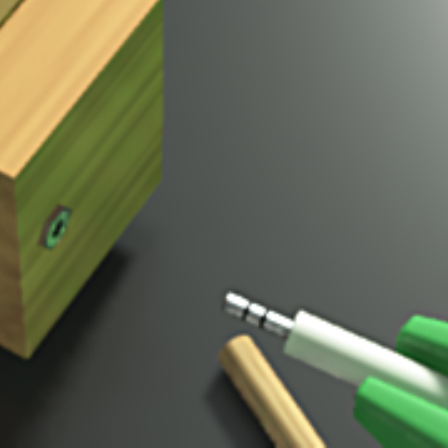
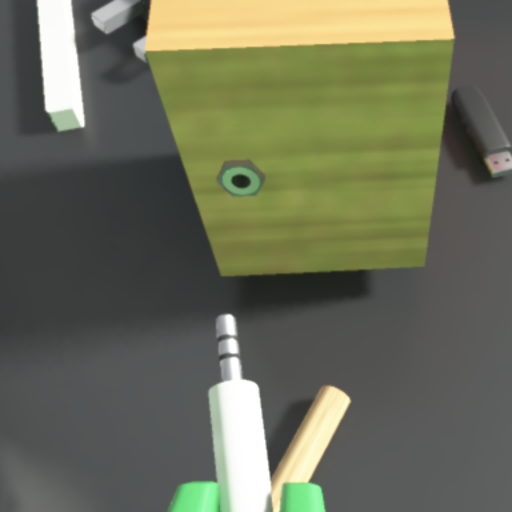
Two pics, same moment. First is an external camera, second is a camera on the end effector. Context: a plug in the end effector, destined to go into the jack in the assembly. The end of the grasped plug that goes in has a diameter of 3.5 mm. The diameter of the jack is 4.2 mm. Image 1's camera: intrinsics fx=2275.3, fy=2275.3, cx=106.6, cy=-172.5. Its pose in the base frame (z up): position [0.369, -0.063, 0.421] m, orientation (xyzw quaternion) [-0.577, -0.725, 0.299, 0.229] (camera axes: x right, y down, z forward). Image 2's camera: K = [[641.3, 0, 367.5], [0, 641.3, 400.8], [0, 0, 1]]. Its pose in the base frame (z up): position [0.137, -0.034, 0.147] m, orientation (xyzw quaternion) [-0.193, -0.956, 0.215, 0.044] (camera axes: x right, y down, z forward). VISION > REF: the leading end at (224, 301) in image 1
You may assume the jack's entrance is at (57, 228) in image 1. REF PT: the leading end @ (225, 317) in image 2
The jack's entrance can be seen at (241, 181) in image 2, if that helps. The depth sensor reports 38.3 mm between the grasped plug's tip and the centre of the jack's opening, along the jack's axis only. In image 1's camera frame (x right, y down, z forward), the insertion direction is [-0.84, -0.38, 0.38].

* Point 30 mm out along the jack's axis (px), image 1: (188, 298)
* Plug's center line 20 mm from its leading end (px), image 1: (322, 345)
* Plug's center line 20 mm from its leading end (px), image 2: (237, 423)
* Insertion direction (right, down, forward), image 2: [-0.06, -0.90, 0.43]
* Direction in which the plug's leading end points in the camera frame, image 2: [-0.18, -0.92, 0.35]
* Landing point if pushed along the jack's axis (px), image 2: (231, 156)
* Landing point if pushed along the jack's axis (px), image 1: (54, 211)
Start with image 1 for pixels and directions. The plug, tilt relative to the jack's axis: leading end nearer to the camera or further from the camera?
Nearer
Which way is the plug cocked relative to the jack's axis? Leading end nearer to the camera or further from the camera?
Nearer
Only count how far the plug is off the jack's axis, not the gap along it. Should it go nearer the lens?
No
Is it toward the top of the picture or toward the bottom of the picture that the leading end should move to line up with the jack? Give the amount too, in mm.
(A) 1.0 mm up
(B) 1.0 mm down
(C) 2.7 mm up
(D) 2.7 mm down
D
